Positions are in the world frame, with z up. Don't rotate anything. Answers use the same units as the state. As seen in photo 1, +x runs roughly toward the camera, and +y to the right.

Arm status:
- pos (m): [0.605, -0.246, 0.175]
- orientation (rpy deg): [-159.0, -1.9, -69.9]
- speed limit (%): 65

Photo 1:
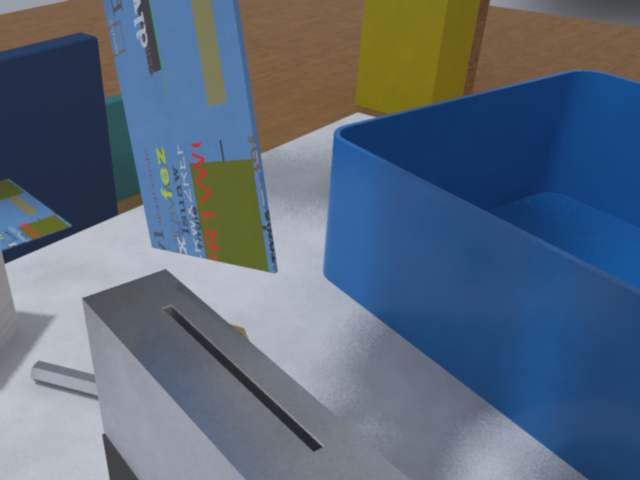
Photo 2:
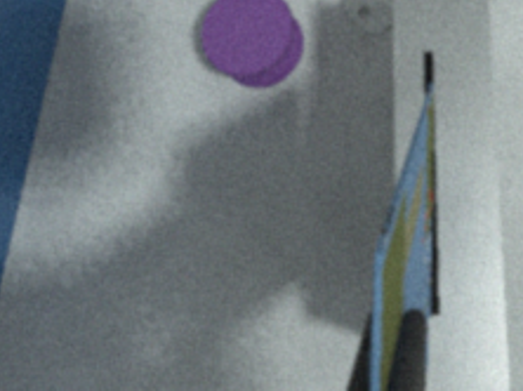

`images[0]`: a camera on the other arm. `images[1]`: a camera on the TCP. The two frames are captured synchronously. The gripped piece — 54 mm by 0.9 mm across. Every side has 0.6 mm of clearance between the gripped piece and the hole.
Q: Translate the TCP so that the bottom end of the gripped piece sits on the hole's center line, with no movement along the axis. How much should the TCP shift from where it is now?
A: [0.009, 0.004, 0.000]
